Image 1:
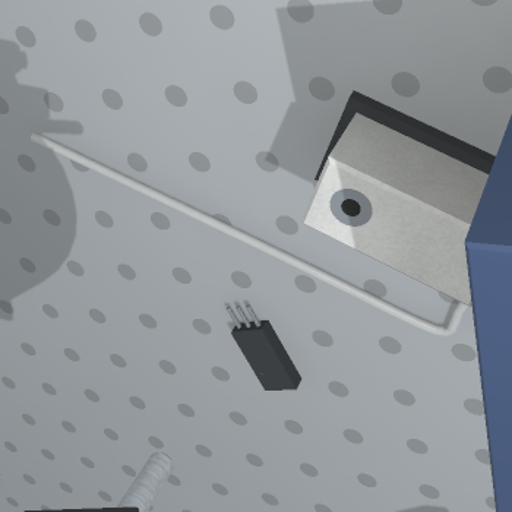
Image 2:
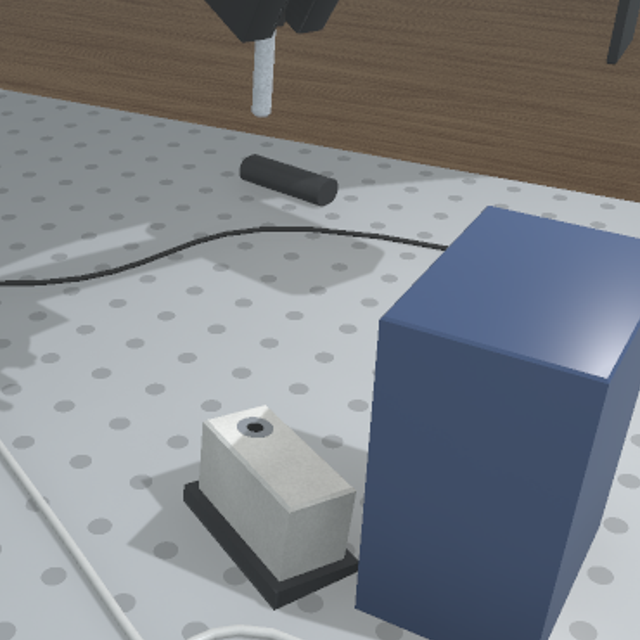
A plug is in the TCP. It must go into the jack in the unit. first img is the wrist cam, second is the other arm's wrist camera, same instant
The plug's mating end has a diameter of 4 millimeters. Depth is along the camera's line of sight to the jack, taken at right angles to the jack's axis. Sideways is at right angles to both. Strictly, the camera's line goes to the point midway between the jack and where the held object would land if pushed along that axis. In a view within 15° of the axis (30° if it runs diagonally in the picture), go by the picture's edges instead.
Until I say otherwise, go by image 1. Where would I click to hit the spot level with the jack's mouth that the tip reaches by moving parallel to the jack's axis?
(319, 201)
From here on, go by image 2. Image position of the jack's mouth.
(255, 427)
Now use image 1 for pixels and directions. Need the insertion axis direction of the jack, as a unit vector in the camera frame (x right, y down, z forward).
[0.39, -0.47, 0.79]
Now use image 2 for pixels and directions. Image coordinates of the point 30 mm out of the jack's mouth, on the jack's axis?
(266, 321)
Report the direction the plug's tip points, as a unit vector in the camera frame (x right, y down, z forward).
[-0.06, 0.82, 0.57]
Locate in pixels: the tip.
(261, 115)
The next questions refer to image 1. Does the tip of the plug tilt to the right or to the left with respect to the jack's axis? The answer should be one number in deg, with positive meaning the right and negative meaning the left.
1
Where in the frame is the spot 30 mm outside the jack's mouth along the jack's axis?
(305, 290)
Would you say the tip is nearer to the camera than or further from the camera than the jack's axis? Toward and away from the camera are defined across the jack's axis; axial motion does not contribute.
further
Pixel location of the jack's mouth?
(350, 207)
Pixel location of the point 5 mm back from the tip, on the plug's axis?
(148, 484)
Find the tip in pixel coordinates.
(164, 459)
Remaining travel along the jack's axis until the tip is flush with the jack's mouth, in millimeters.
76.0 mm
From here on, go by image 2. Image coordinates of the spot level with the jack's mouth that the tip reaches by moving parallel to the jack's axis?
(234, 416)
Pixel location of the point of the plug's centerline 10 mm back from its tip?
(263, 65)
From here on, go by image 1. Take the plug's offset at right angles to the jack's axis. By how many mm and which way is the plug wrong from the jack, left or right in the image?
6.3 mm left
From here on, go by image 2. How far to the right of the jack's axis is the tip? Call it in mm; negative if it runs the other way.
-5.4
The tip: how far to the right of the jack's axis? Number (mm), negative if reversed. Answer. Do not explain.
-5.4
